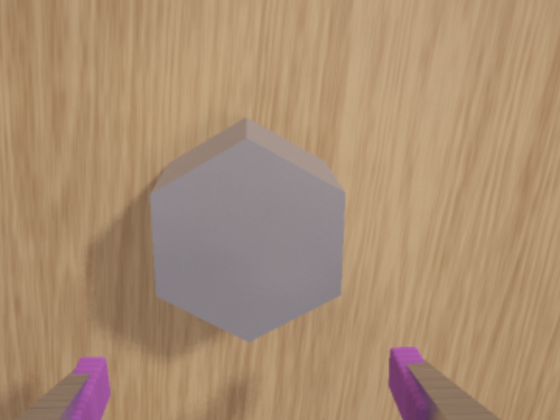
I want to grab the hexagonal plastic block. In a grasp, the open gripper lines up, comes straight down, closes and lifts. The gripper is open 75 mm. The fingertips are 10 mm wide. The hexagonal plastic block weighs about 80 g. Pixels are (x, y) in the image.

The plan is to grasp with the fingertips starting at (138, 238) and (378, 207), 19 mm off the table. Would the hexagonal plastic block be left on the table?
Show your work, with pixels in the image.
Way in: clear.
The fingers overlap it by 18 mm from their tips.
Width at the pads: 53 mm
Once gripped, the pads press on it about 5° from head-on.
Weight: about 80 g
Center of mass: (247, 223), 1 mm horizontally from the middle of where it's gripped
The pads can hold that.
Answer: No.
